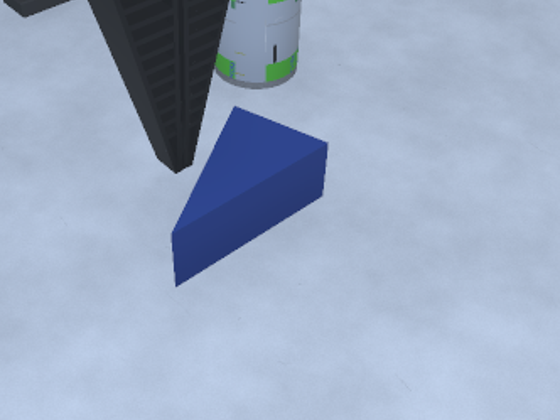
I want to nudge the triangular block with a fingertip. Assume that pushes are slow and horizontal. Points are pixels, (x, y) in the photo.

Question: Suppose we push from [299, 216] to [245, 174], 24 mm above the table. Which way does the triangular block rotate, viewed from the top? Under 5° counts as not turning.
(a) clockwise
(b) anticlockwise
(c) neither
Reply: c
